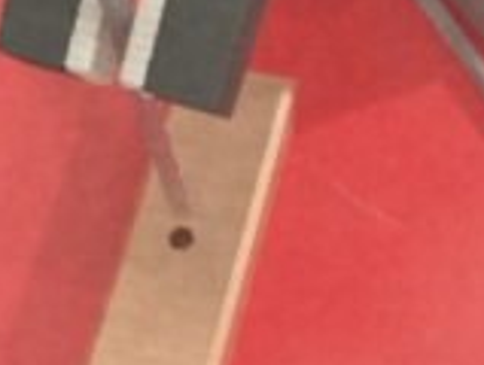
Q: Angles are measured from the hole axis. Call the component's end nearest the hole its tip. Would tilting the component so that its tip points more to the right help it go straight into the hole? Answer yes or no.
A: no

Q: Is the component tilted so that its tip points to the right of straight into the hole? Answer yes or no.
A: yes

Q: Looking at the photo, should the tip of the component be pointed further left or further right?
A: It should be pointed further left.

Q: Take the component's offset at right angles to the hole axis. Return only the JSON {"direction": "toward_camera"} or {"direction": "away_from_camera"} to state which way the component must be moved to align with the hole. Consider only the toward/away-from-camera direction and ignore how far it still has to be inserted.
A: {"direction": "toward_camera"}

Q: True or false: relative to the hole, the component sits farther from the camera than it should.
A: True
